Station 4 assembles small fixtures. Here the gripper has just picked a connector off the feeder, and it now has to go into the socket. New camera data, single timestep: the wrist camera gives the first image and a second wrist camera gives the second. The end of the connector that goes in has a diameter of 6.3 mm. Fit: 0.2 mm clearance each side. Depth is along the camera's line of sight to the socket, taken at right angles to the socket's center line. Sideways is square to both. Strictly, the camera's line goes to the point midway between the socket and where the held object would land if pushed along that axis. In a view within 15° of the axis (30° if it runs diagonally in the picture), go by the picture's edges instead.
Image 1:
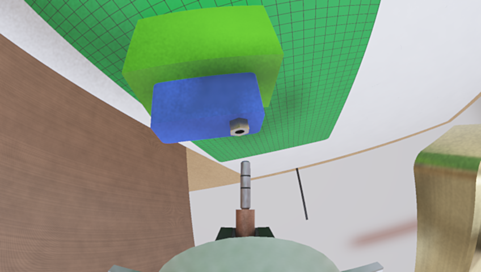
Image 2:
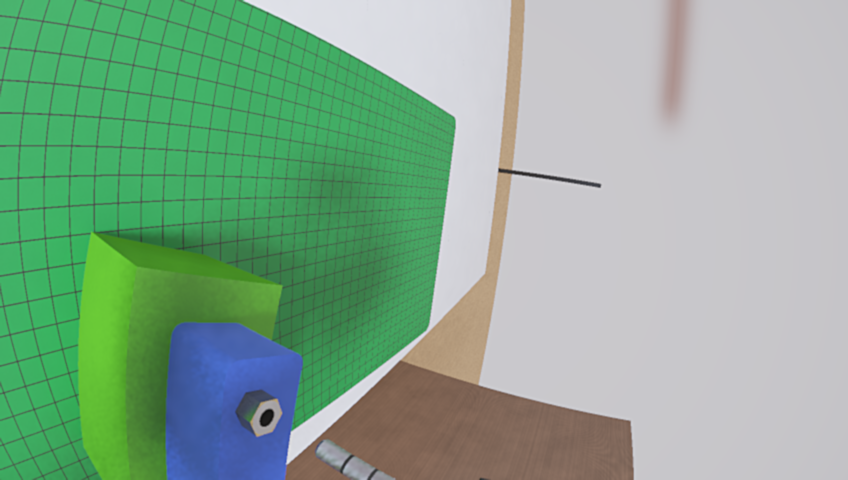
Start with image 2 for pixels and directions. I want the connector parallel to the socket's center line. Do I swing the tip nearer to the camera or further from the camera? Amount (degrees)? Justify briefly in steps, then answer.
If it were straight, the connector would be seen about 63° from end-on
It's seen about 70° from end-on
Its back end leans 70 - 63 = 7° further from the camera, so its tip points nearer to the camera
Final answer: 7 deg further

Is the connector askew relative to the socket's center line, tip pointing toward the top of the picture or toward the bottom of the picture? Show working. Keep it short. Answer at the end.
Tip at (319, 446)
10 mm back along its center line: (349, 465)
If it were straight, that would be at (349, 462)
The difference has a component of 3.1 px toward the bottom of the picture
At about 3.52 px/mm, that's 3.1 / 3.52 = 0.9 mm
Its back end leans asin(0.9 / 10) = 5° that way, so its tip points toward the top of the picture
Final answer: Up

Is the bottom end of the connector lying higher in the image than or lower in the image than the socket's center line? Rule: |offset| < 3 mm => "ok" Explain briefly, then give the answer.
Tip at (319, 446), socket at (266, 417)
Gap along the axis ≈ 20.6 mm
Pushed straight in, it lands at (267, 415)
Its miss has a component of 2.5 px toward the top of the picture
Scale that way ≈ 3.09 px/mm
Offset = 2.5 / 3.09 = 0.8 mm
Final answer: ok
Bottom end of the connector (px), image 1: (245, 161)
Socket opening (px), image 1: (239, 131)
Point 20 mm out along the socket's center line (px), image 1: (244, 160)
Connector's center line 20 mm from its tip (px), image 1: (245, 193)
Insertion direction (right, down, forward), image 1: [-0.14, -0.91, 0.39]
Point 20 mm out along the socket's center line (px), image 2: (317, 448)
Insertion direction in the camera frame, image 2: [-0.90, -0.18, 0.39]
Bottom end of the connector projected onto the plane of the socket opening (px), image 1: (240, 131)

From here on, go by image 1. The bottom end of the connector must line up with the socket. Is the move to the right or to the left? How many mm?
0.7 mm left
